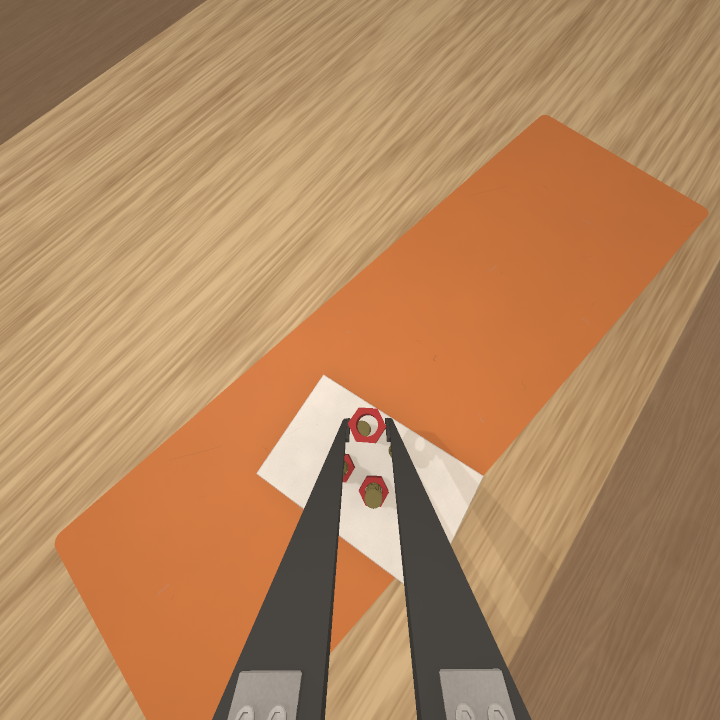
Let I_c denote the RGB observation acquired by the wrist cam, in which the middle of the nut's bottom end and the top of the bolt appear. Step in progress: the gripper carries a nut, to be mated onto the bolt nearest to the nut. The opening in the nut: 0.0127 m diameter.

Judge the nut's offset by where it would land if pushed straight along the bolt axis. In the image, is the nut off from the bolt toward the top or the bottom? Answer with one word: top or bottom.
top

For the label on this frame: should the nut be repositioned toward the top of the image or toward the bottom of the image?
Bottom

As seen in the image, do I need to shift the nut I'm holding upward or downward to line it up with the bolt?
downward

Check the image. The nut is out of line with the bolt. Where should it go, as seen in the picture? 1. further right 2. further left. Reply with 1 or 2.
2

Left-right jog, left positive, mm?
5.1 mm

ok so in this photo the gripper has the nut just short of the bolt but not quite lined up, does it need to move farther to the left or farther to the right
farther to the left
